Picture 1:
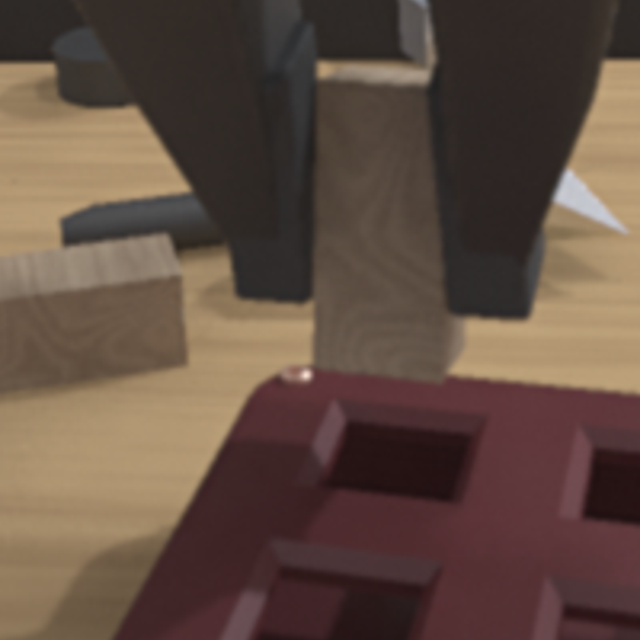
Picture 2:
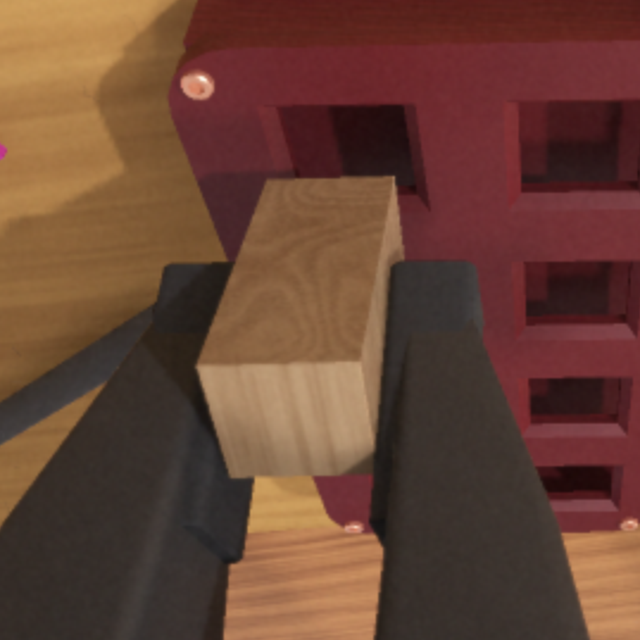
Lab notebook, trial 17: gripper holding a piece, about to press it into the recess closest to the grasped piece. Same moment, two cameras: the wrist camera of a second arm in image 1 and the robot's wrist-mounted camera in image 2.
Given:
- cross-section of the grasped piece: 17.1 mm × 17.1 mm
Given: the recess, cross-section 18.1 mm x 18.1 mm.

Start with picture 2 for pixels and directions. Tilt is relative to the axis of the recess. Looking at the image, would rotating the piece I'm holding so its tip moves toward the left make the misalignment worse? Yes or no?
No
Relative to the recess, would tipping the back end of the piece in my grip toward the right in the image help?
Yes
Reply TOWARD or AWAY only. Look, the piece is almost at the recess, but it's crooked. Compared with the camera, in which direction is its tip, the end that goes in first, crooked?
AWAY
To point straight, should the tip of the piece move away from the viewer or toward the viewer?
toward
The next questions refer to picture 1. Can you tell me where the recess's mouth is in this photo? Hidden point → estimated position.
(394, 448)
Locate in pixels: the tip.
(390, 359)
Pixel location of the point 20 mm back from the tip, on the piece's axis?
(393, 208)
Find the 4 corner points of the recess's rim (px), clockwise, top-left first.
(344, 406), (472, 420), (449, 493), (312, 477)
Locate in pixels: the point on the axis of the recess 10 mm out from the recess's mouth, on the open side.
(390, 380)
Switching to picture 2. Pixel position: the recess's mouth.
(348, 162)
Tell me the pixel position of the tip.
(339, 230)
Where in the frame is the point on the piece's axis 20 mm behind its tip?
(317, 320)
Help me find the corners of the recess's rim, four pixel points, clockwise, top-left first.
(273, 116), (402, 114), (416, 204), (299, 205)
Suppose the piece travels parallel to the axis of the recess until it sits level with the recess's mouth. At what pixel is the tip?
(350, 163)
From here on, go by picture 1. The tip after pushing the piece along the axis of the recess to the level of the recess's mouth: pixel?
(395, 449)
